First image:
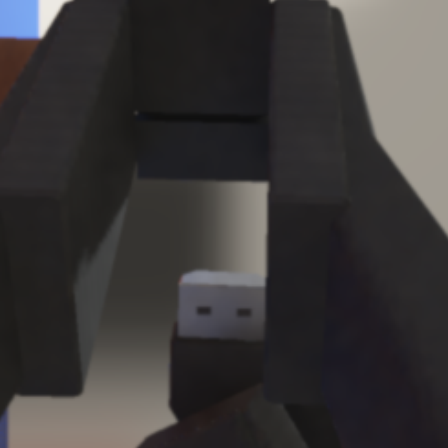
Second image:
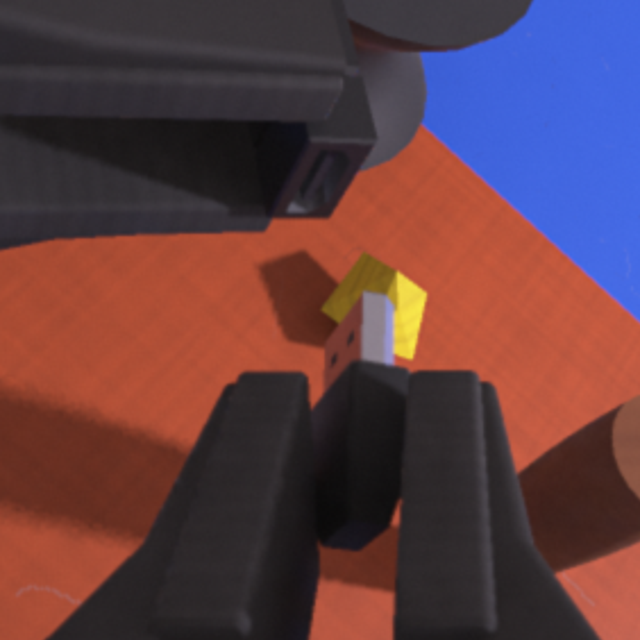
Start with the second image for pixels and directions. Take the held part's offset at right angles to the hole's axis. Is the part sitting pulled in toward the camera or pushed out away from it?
Pulled in toward the camera, 2.8 mm.
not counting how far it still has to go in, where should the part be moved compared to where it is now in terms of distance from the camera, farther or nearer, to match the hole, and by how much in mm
farther, 2.8 mm
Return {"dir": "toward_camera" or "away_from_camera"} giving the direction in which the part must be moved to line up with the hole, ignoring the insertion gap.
{"dir": "away_from_camera"}
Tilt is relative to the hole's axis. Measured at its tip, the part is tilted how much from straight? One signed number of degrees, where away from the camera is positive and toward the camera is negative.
+5°
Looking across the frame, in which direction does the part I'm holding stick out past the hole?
To the right.
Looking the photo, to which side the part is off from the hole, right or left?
Right
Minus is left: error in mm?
1.2 mm
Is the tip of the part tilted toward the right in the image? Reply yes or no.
yes
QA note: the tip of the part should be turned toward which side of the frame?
Left
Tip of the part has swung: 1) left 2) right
2
